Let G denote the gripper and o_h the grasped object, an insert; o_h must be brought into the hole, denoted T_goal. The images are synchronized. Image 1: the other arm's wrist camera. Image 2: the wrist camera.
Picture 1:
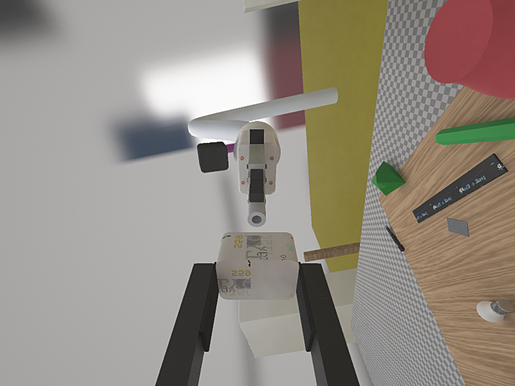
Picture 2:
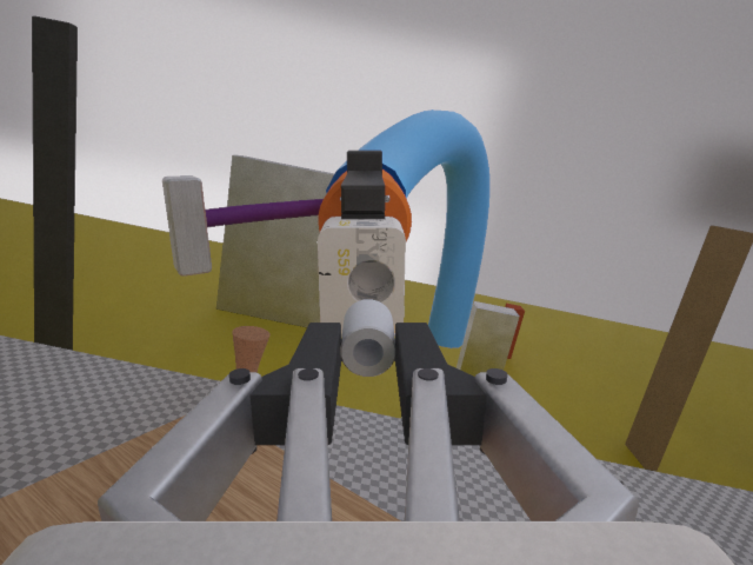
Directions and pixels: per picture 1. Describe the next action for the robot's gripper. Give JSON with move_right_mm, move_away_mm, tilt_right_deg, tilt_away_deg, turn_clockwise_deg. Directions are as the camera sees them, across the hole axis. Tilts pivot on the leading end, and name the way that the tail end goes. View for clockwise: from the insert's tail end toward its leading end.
{"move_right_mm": 0.1, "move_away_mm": 1.3, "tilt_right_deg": 0, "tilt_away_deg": 0, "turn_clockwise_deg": 0}
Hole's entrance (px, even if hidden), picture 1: (256, 256)
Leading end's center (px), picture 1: (256, 219)
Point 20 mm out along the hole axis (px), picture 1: (256, 237)
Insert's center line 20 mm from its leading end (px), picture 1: (256, 206)
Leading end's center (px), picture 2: (368, 322)
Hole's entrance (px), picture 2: (371, 283)
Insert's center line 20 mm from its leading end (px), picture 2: (368, 349)
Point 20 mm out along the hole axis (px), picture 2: (371, 300)
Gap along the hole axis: 41.2 mm
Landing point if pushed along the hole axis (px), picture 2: (368, 283)
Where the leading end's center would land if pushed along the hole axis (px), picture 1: (256, 254)

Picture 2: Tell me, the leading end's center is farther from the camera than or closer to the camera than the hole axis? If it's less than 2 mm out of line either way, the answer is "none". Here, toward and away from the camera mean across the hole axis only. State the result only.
none
